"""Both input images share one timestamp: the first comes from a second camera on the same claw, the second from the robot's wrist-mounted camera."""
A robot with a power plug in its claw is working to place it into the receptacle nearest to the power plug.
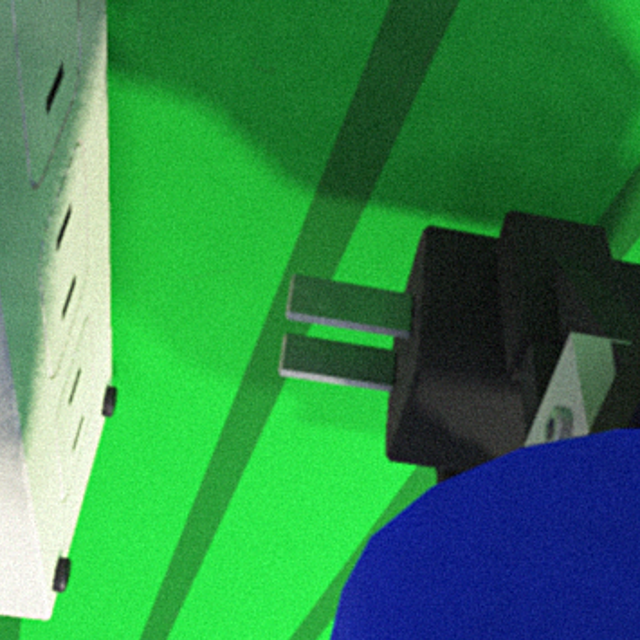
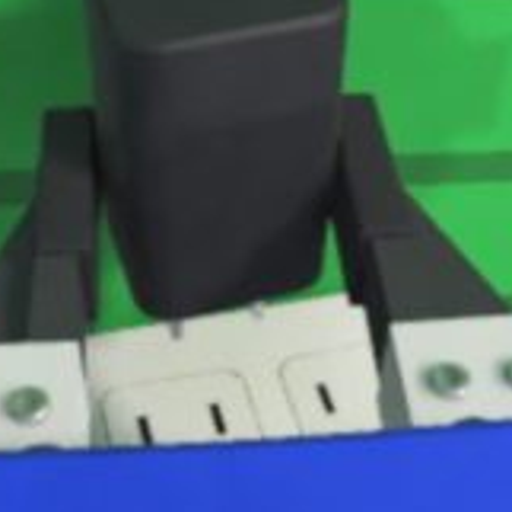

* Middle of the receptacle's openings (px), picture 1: (66, 263)
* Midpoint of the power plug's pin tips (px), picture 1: (284, 325)
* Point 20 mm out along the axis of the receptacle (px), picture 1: (231, 296)
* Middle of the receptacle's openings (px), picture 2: (181, 425)
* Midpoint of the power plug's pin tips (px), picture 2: (212, 316)
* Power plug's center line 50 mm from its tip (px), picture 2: (210, 39)
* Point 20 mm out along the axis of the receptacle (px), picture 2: (185, 352)
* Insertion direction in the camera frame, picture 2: [-0.01, 0.71, 0.70]
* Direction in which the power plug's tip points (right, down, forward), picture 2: [0.05, 0.70, 0.71]
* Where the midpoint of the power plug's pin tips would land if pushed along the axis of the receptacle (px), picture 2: (204, 419)
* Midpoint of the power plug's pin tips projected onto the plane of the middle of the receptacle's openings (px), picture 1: (68, 283)

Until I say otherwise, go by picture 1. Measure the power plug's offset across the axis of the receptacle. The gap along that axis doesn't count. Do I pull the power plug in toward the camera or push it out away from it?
Pull it in toward the camera, 3 mm.

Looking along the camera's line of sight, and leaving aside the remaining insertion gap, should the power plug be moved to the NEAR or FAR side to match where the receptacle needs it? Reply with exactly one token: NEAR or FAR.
NEAR

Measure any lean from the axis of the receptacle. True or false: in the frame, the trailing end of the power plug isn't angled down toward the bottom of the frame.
True

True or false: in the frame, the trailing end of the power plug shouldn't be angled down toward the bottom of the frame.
False

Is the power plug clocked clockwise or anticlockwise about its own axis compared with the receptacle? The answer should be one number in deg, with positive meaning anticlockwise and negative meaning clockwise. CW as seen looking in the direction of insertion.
3

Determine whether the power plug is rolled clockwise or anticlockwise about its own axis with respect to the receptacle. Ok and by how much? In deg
Anticlockwise, 3°

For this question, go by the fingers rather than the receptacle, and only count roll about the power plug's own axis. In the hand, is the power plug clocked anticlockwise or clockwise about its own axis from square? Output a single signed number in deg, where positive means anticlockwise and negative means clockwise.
13

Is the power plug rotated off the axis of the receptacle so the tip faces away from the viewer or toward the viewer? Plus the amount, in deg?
Away, 2°

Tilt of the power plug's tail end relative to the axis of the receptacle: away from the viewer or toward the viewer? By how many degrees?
Toward, 2°

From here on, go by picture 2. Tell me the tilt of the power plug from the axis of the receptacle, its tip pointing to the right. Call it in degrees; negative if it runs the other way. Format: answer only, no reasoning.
3

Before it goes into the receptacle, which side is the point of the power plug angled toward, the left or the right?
It's angled toward the right.
